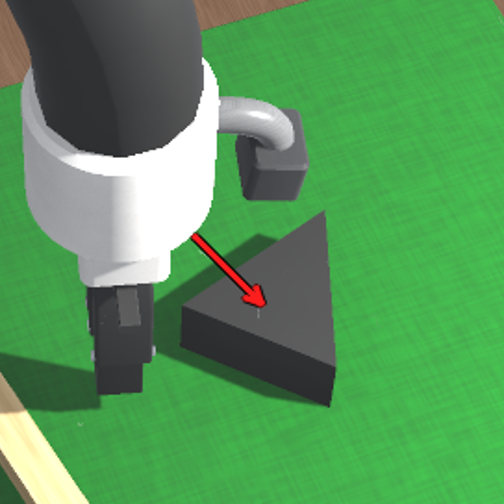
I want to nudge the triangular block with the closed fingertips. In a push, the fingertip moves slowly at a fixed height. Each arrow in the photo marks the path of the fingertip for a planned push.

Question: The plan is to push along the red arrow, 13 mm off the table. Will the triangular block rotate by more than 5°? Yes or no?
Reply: No
